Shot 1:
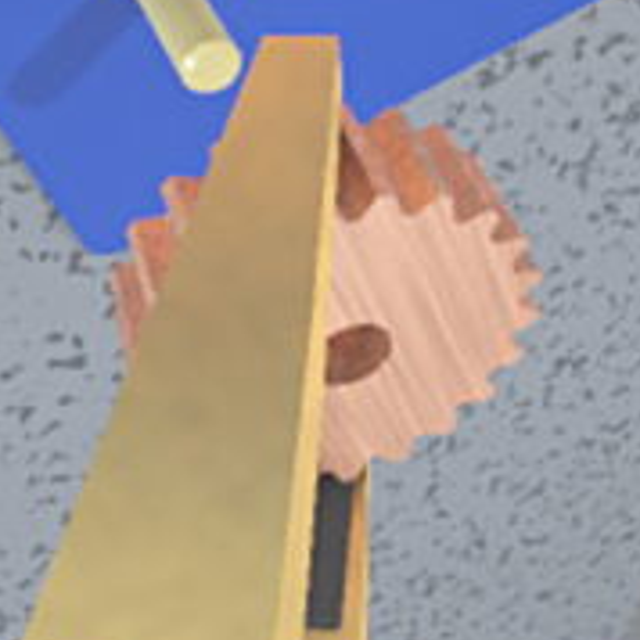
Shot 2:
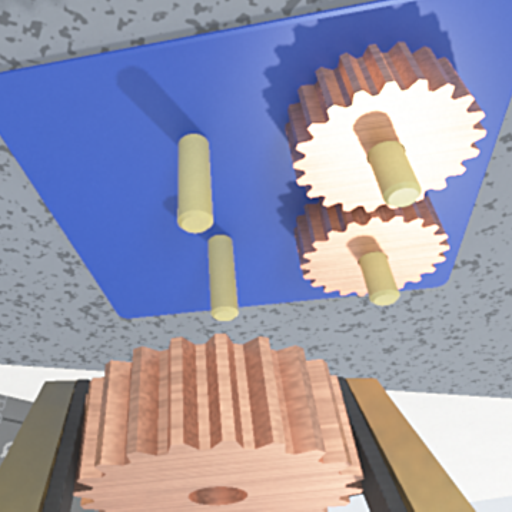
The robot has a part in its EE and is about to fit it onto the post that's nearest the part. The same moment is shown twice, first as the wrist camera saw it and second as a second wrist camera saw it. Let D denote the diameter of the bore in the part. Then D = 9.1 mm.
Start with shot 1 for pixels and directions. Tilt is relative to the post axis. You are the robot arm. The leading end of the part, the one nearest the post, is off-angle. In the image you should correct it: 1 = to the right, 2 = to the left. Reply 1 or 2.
2
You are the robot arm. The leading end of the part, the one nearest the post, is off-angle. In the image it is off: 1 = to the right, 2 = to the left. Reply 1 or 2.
1
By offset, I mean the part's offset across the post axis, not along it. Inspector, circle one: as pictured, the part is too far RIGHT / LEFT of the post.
Left
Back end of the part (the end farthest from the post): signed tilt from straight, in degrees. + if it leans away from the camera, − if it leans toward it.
-2°
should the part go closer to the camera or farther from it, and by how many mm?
farther from the camera, 3 mm
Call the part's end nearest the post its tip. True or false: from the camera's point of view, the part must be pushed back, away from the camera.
True
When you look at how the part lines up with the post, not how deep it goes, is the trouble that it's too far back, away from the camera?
No
